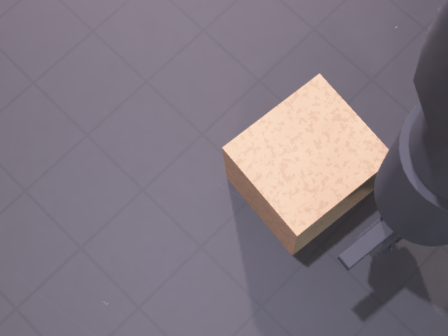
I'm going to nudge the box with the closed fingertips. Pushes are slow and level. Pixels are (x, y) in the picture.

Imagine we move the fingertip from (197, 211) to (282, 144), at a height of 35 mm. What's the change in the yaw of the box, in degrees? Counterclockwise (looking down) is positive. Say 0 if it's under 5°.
-37
